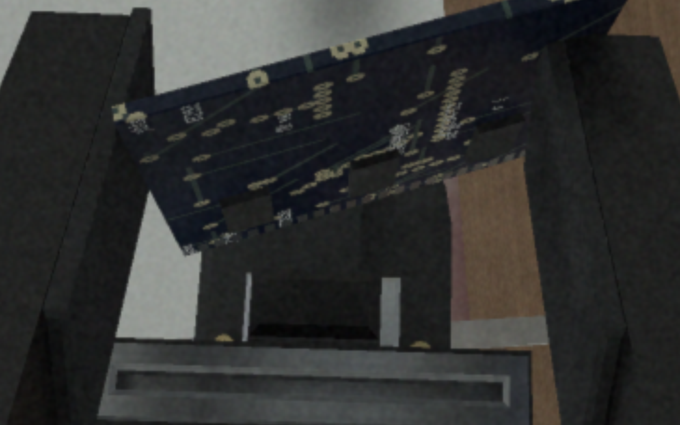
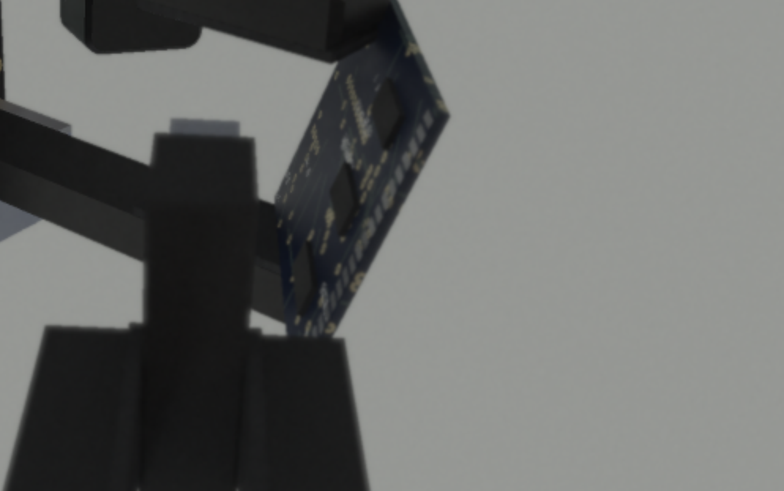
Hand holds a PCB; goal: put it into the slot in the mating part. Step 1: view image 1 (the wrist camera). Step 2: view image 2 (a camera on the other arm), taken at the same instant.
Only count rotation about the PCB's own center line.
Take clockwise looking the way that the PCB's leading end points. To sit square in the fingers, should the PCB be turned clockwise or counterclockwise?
clockwise

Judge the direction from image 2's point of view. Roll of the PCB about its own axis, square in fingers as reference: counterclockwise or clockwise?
clockwise

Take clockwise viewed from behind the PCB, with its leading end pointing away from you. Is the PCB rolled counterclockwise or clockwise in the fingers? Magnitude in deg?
18° counterclockwise

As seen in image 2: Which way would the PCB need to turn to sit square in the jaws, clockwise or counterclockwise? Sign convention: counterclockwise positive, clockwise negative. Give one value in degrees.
18
